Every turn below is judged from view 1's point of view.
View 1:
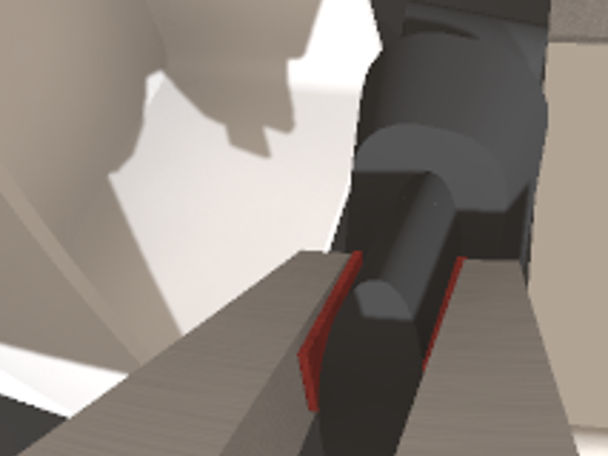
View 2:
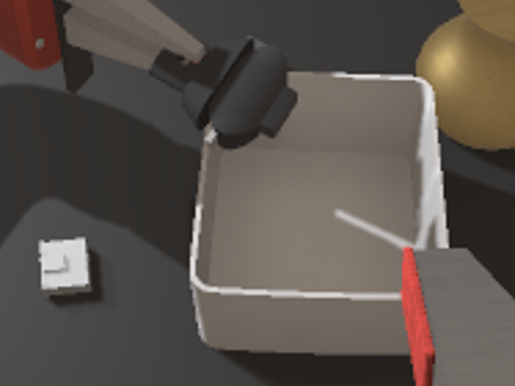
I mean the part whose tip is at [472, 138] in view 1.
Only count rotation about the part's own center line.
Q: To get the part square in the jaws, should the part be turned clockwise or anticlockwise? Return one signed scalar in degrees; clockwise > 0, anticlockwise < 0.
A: -11
